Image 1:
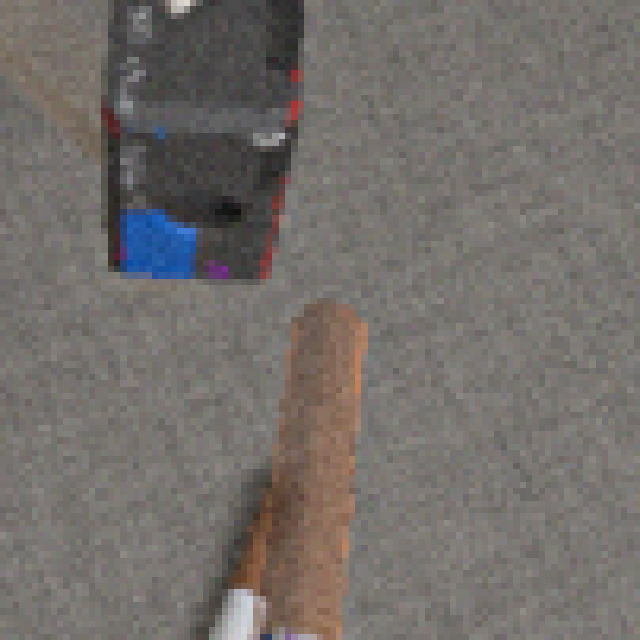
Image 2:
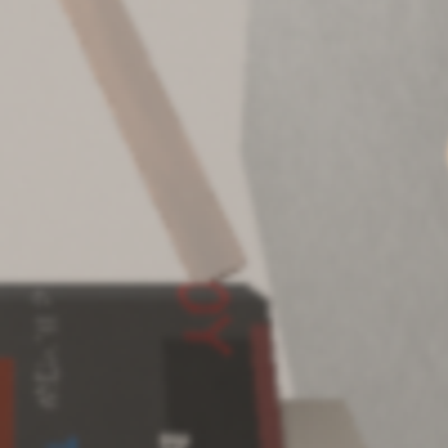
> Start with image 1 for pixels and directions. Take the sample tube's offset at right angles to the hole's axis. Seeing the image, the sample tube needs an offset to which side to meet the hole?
The left
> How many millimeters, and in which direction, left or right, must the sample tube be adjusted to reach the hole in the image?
15.9 mm, left
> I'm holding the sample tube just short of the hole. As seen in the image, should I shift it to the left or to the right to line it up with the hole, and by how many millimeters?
To the left, 15.9 mm
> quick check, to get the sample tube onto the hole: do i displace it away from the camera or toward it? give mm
toward the camera, 20.7 mm
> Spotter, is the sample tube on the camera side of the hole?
No
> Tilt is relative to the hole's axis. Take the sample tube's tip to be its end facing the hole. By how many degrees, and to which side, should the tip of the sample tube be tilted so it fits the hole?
5° to the left
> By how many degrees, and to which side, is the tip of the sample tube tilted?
5° to the right
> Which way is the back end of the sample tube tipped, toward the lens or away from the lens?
Toward the lens
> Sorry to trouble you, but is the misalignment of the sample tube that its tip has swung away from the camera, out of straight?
Yes
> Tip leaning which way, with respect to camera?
Away from the camera.
